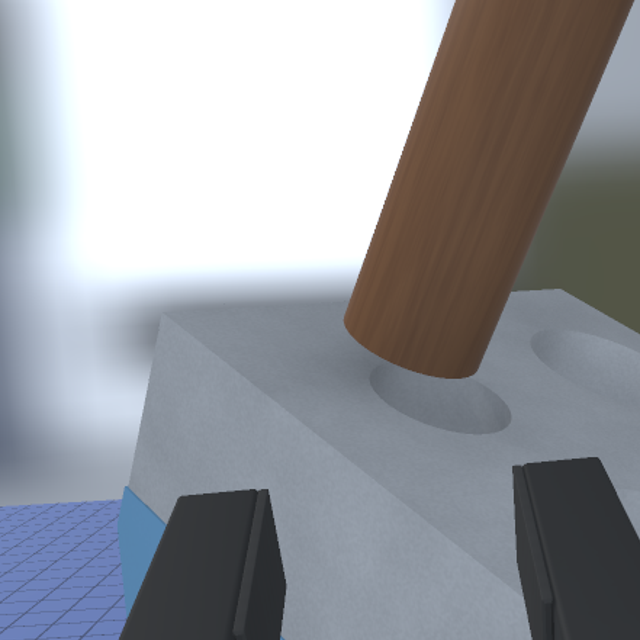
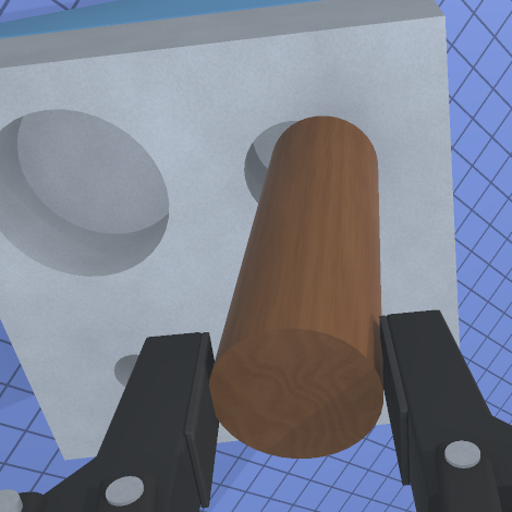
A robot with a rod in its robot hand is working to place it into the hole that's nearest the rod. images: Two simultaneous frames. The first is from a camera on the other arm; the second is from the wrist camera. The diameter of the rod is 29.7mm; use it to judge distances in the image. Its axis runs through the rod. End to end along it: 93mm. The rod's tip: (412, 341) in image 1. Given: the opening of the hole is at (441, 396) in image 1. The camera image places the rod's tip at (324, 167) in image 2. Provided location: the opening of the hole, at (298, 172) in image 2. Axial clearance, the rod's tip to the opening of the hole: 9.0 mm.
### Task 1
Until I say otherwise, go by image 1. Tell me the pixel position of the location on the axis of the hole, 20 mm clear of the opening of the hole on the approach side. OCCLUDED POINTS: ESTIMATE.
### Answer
(469, 309)

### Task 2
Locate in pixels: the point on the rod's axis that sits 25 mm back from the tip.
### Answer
(455, 231)

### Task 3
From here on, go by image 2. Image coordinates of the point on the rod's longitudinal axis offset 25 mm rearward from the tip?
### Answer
(319, 209)

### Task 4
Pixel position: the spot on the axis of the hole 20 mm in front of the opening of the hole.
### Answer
(295, 201)

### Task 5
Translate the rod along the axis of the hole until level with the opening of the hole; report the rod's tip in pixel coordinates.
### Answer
(324, 155)

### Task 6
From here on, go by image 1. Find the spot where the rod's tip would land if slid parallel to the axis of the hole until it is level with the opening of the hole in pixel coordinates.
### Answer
(400, 379)

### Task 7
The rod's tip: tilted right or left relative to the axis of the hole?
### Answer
Left

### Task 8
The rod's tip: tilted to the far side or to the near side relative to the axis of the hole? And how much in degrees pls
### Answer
0.4 degrees to the far side

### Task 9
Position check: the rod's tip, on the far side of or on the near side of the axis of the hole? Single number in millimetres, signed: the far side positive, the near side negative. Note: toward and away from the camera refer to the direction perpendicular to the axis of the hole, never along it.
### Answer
+1.8

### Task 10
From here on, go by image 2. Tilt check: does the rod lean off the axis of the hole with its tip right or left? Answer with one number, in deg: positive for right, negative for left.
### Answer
+2.7

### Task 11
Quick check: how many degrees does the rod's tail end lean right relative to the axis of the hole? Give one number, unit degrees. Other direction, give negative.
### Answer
-2.7
